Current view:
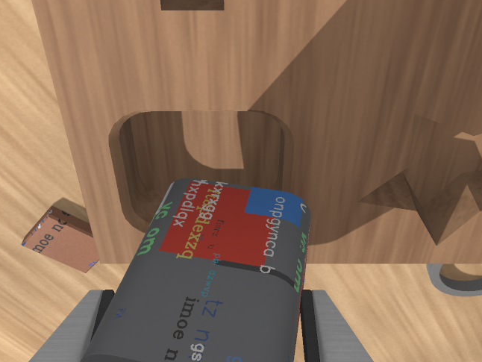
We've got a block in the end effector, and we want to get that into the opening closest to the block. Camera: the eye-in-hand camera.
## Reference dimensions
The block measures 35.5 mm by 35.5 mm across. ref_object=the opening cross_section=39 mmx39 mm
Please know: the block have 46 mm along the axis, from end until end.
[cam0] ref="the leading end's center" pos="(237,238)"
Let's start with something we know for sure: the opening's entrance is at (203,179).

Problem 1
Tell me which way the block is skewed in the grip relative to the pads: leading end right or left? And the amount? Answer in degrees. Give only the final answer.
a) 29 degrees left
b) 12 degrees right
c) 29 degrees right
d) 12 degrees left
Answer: b
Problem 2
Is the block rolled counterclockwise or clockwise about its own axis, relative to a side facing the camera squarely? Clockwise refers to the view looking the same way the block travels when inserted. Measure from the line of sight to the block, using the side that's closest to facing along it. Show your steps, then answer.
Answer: Across its leading end, its midline runs from (170,227) to (307,249)
Square to the camera, that would run from (170,217) to (305,259)
So it's rolled about 12° counterclockwise
Answer: counterclockwise
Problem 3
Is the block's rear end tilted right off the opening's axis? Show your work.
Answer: Leading end at (237,238)
30 mm back along its center line: (205,346)
If it were straight, that would be at (235,356)
The difference has a component of 30.8 px left
At about 4.89 px/mm, that's 30.8 / 4.89 = 6.3 mm
Its rear end leans asin(6.3 / 30) = 12° that way, so its leading end points right
Answer: no
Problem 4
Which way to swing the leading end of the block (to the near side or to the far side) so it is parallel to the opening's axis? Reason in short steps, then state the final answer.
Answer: If it were straight, the block would be seen about 51° from end-on
It's seen about 48° from end-on
Its rear end leans 51 - 48 = 3° to the near side, so its leading end points to the far side
Answer: near side
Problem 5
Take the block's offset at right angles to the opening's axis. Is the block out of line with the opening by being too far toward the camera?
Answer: No
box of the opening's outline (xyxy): [112, 116, 287, 232]
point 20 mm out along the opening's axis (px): (197,246)
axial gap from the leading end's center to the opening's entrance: 5.7 mm
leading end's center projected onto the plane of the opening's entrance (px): (237,220)
